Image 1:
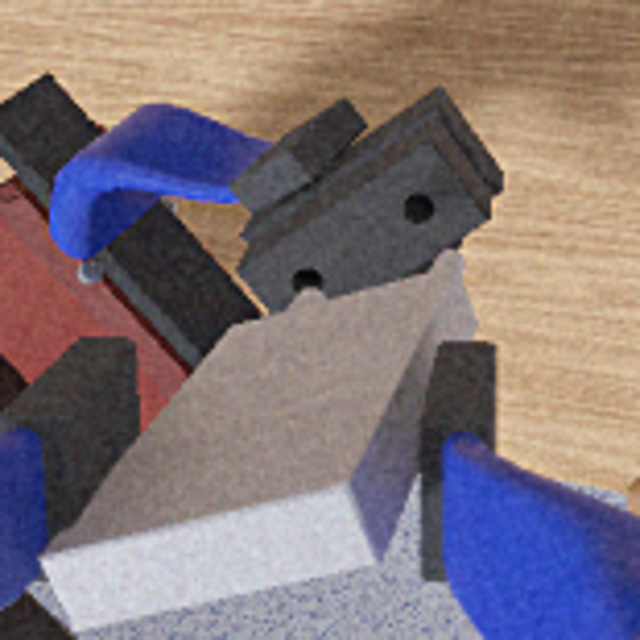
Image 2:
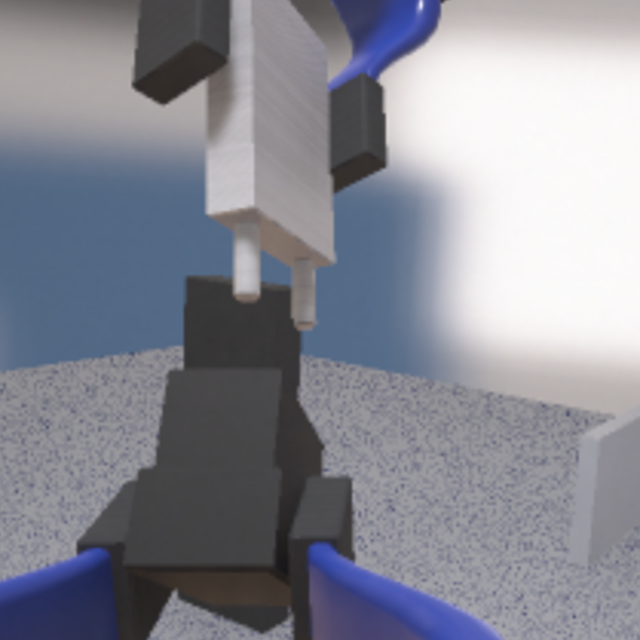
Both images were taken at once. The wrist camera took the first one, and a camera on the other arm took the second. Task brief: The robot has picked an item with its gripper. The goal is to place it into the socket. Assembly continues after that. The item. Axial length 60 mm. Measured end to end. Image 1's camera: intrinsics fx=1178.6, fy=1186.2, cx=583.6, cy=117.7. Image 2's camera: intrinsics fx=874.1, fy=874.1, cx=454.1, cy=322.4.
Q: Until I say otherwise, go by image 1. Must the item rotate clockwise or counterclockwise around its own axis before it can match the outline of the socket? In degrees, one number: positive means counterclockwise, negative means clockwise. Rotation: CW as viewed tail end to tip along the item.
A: +15

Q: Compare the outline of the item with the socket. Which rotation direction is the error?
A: Clockwise

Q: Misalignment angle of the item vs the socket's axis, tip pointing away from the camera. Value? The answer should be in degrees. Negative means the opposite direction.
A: -4

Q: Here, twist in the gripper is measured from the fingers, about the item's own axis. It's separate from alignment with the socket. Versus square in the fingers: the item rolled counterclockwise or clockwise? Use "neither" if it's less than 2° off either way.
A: counterclockwise

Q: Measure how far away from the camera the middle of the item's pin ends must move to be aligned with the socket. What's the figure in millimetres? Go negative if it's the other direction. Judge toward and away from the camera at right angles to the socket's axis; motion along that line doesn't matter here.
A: +3.3

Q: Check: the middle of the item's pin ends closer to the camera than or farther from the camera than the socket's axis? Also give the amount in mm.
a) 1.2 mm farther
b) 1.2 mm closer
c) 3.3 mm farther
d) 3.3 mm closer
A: d

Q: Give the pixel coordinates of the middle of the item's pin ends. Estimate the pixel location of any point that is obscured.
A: x=381, y=280

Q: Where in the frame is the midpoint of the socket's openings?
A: x=362, y=246

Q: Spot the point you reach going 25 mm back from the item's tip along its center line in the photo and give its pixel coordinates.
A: x=325, y=370

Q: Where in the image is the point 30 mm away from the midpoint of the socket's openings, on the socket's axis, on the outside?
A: x=338, y=331

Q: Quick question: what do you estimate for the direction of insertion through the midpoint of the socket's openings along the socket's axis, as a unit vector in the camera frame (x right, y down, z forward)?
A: [-0.08, -0.26, 0.96]

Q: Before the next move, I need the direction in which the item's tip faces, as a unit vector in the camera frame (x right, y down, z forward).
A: [0.10, -0.29, 0.95]

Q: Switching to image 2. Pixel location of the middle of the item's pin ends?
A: x=278, y=314

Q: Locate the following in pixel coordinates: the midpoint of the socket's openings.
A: x=255, y=410

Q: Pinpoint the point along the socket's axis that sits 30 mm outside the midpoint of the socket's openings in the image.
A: x=273, y=242

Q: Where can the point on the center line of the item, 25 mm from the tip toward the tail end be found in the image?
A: x=275, y=179

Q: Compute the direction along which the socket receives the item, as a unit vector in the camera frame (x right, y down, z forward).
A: [-0.01, 0.91, -0.40]

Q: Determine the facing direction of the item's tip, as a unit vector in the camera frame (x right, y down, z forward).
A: [0.07, 0.97, -0.25]

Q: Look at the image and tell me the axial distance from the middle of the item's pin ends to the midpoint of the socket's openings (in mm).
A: 18.8

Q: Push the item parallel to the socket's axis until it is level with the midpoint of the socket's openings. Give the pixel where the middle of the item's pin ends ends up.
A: x=267, y=420

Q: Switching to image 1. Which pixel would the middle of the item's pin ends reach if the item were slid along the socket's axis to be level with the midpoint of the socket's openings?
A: x=392, y=232
